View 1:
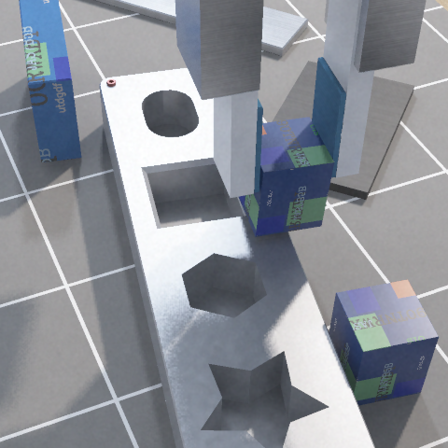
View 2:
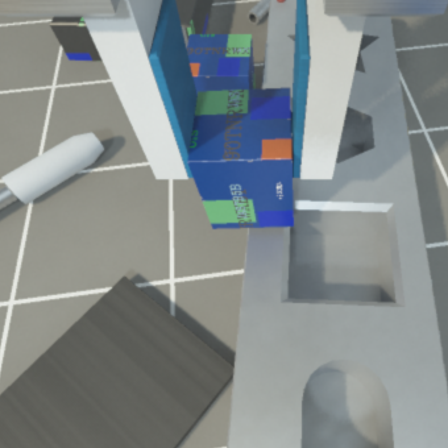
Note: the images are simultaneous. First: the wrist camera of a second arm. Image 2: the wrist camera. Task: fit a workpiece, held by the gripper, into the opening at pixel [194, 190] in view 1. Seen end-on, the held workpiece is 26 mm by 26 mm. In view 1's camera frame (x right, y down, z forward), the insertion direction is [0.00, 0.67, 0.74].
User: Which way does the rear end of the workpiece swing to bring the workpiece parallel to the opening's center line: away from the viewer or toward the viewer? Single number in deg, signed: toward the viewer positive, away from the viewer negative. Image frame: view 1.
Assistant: 0
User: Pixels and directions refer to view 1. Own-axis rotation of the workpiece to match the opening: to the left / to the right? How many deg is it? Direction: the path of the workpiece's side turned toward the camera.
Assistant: 3° left
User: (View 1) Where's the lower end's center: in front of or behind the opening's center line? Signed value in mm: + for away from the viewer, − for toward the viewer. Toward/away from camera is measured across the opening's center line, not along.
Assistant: -10.4
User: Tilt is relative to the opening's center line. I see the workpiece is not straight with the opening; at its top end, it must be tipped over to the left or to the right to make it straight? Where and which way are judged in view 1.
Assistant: It must be tipped to the left.
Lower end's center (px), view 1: (277, 208)
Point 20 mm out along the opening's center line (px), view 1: (194, 150)
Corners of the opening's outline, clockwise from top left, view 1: (146, 169), (225, 158), (244, 212), (161, 224)
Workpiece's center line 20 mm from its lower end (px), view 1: (283, 168)
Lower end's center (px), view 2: (254, 195)
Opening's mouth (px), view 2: (340, 249)
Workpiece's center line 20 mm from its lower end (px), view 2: (247, 153)
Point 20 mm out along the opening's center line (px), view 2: (350, 215)
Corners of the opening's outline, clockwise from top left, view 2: (290, 205), (387, 208), (397, 300), (287, 296)
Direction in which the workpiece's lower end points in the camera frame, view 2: [0.05, 0.48, 0.88]
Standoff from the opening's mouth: 1.9 mm
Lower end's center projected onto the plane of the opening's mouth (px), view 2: (254, 198)
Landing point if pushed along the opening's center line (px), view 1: (277, 211)
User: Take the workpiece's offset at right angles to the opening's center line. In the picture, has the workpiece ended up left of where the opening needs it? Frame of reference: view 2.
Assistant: Yes
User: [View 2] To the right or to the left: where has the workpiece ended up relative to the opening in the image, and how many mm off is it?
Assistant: To the left, 29.0 mm
